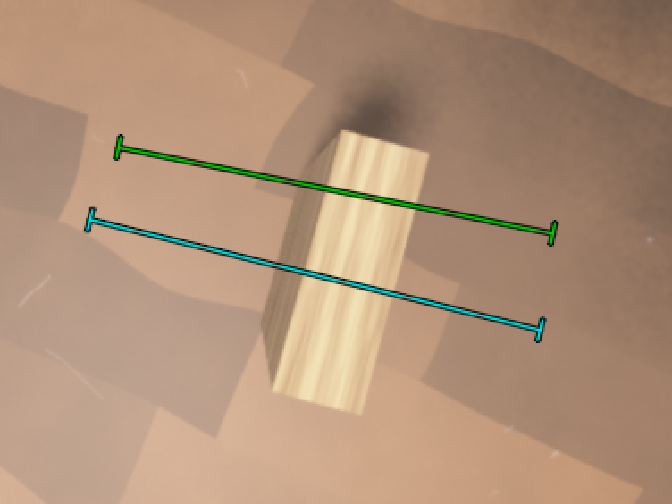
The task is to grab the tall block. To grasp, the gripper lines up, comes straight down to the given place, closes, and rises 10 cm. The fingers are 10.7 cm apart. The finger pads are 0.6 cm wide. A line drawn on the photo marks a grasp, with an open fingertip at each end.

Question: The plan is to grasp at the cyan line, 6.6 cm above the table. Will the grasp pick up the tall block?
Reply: Yes
